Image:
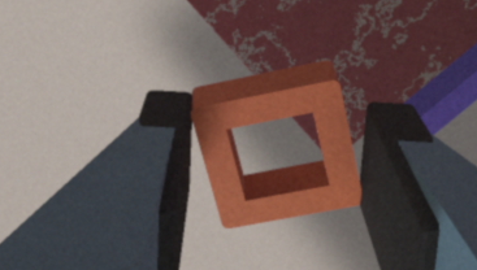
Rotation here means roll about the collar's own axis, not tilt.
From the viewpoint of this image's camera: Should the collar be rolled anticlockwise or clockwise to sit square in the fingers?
Clockwise
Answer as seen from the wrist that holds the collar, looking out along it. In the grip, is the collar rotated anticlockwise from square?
Yes
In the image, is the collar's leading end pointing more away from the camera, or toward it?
Away
